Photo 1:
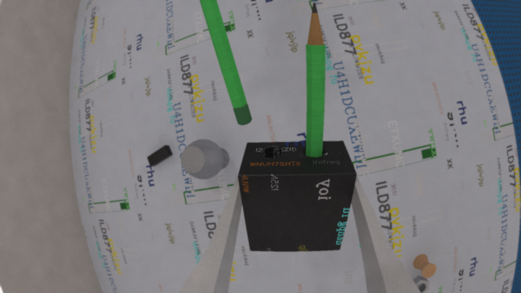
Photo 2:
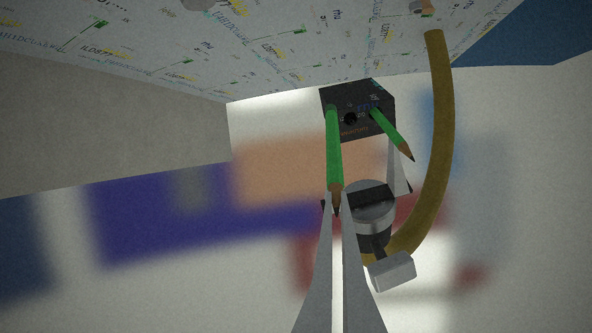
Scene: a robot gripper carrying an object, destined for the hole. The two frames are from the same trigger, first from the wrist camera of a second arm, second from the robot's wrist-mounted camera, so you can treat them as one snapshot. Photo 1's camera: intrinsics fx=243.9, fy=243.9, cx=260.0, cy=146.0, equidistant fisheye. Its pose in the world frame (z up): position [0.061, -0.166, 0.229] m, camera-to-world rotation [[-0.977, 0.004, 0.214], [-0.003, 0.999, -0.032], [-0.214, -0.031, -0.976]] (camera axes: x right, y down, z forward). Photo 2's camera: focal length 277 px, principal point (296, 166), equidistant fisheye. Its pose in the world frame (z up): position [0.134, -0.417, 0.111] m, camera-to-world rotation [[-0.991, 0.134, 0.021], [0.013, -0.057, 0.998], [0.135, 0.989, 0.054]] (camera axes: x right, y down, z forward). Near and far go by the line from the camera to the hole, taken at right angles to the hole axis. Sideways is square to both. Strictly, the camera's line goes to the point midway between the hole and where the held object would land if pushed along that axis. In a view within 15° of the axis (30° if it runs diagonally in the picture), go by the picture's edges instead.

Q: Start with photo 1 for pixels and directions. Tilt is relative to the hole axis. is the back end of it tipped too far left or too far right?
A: left

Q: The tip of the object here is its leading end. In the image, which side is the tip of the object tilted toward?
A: Right

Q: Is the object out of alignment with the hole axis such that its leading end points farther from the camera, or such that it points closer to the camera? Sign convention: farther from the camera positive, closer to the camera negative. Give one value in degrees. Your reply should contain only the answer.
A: -1

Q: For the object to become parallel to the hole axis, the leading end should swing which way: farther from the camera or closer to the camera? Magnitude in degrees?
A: Farther, 1 deg

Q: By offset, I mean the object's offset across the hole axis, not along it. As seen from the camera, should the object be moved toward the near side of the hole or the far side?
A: near

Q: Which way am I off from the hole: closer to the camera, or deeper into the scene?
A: Deeper into the scene.
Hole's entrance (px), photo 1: (272, 151)
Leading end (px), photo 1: (245, 122)
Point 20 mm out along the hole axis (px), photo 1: (270, 119)
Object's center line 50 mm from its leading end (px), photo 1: (222, 46)
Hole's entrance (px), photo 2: (350, 119)
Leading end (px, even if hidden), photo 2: (330, 108)
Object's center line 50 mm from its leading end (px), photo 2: (332, 139)
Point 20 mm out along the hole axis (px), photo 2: (356, 128)
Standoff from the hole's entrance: 10 mm
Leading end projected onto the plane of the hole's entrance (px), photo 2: (328, 103)
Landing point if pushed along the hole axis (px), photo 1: (246, 136)

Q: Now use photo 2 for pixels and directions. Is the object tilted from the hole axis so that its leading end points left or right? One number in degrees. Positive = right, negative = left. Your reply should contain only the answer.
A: 10

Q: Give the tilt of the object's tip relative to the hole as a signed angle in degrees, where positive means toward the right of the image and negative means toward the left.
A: +10°
